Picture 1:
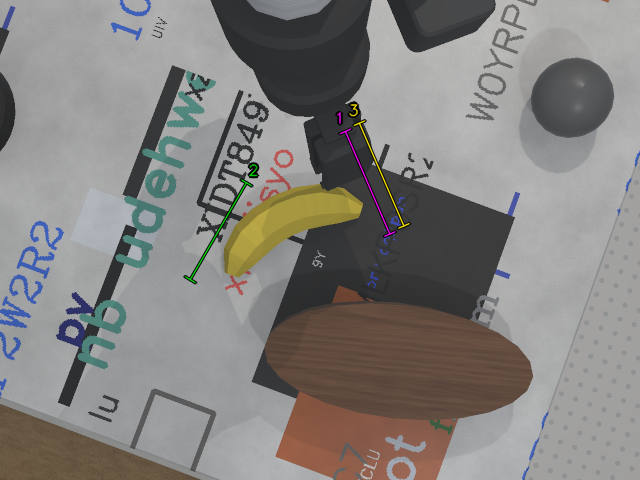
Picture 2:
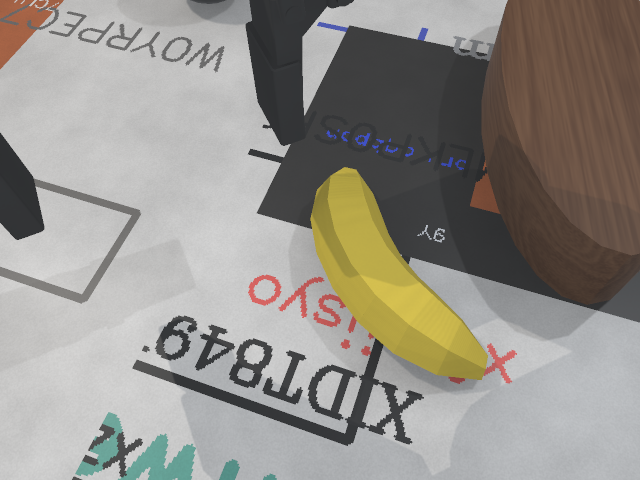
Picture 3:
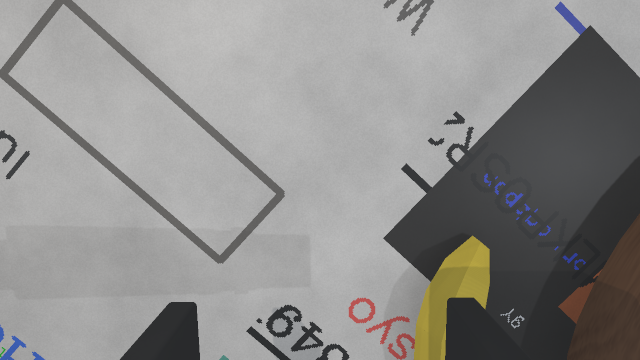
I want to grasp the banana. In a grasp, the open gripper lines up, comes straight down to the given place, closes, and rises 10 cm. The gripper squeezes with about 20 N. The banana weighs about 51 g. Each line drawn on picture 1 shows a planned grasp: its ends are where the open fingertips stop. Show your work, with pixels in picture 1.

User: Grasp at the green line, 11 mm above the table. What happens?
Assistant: Open fingertips: (190, 279) and (246, 182)
Way in: clear.
The fingers overlap it by 5 mm from their tips.
They only catch its edge, so the first finger pushes it aside.
Answer: A finger catches its edge, and pushes it aside.
